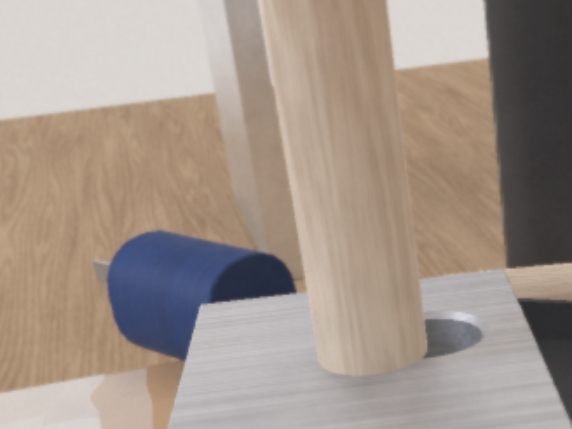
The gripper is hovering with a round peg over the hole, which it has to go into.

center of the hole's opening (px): [426, 333]
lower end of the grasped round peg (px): [373, 353]
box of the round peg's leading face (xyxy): [319, 332, 427, 375]
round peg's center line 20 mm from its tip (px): [352, 204]
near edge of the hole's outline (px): [429, 355]

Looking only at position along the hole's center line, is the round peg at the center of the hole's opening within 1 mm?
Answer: yes
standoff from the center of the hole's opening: 0.2 mm
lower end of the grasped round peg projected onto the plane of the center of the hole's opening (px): [373, 354]
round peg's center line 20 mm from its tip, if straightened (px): [352, 204]

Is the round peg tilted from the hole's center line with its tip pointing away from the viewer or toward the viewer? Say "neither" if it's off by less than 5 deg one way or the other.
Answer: neither

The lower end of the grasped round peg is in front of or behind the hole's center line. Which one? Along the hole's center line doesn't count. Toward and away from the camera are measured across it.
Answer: in front

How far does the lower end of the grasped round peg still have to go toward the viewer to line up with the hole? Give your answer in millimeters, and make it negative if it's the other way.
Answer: -5.0
